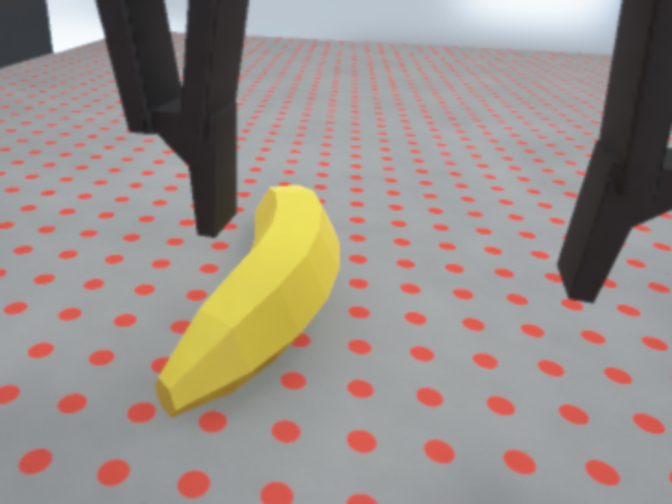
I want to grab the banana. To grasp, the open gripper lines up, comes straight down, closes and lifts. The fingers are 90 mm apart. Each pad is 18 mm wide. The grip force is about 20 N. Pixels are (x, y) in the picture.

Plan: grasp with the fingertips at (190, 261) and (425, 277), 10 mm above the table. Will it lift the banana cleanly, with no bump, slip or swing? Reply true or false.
true
